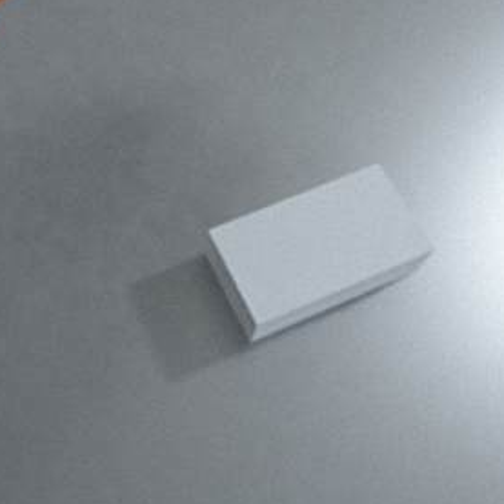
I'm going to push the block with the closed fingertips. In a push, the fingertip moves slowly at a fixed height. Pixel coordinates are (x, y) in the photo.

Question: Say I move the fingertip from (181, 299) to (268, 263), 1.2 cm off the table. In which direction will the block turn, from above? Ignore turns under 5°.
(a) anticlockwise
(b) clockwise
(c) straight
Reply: c
